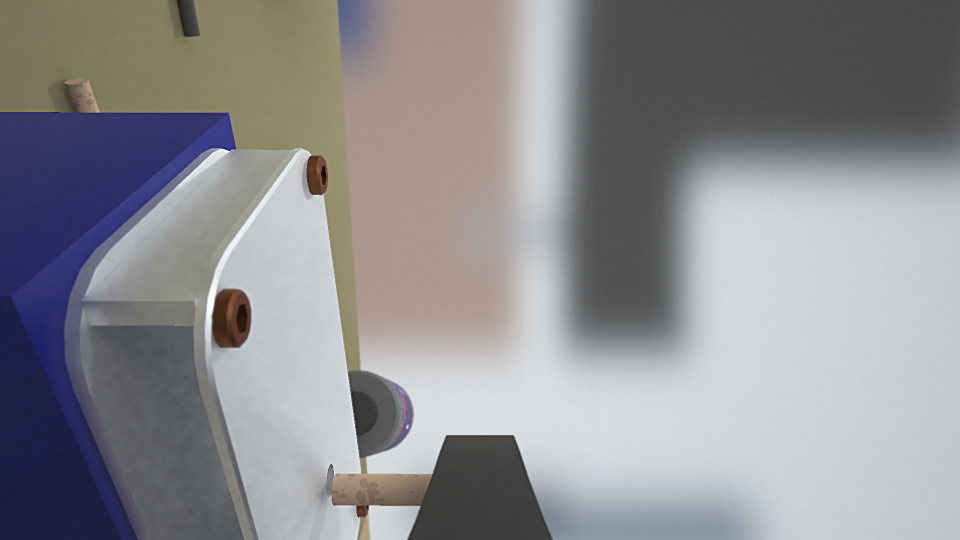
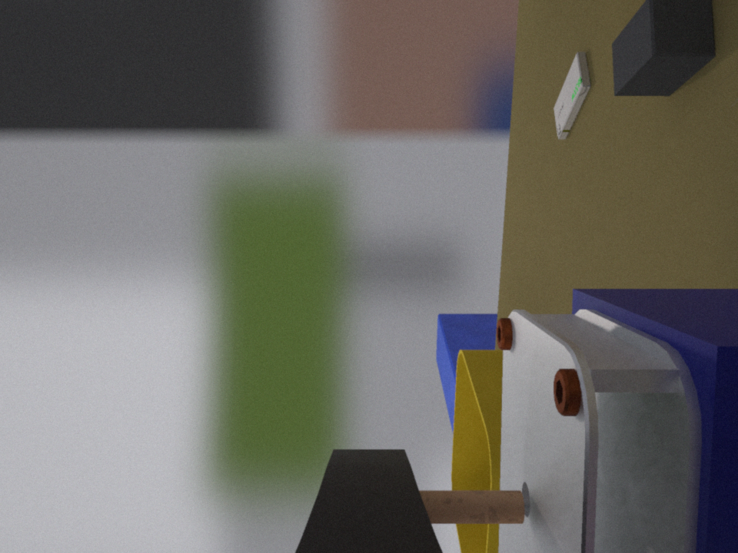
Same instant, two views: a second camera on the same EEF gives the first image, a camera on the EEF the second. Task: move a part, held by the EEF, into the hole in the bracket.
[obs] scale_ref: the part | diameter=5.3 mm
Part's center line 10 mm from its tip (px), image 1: (392, 489)
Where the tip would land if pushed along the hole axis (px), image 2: (528, 506)
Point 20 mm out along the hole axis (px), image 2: (408, 499)
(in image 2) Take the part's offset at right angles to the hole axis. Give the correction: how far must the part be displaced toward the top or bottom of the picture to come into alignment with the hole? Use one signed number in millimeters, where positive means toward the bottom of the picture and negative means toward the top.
-1.2 mm
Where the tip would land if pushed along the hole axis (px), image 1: (327, 489)
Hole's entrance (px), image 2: (525, 499)
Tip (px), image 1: (335, 489)
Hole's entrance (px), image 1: (330, 480)
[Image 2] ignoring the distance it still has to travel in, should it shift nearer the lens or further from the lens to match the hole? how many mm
further from the lens, 1.8 mm
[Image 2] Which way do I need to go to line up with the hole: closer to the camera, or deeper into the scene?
Deeper into the scene.
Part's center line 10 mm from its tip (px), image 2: (460, 506)
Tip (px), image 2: (520, 506)
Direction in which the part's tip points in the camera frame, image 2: [1.00, 0.00, 0.00]
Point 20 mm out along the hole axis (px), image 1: (442, 480)
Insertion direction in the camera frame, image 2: [1.00, 0.00, 0.00]
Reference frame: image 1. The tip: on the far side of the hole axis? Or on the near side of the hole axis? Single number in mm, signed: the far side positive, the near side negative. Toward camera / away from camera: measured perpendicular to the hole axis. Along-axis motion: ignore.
-1.6
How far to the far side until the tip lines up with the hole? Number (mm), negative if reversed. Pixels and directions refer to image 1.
1.6
